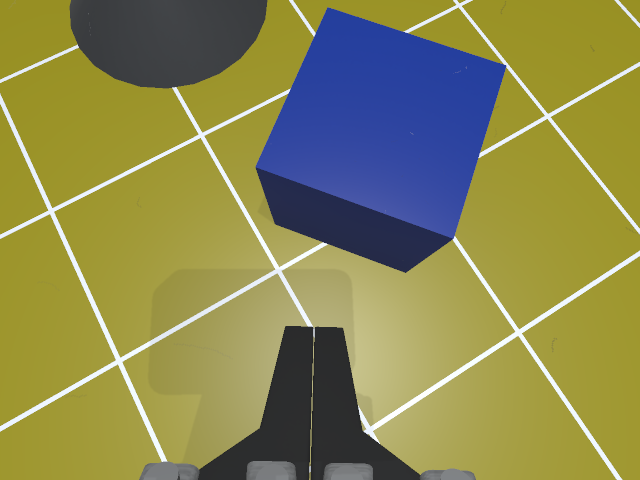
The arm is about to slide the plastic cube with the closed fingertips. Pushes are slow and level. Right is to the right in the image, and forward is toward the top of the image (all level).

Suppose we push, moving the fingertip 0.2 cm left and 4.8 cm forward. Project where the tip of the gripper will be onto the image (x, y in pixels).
(306, 161)

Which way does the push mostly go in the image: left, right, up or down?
up

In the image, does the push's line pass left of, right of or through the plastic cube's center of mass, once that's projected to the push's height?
Left of it

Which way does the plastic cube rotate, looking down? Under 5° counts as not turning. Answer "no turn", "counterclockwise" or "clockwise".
clockwise
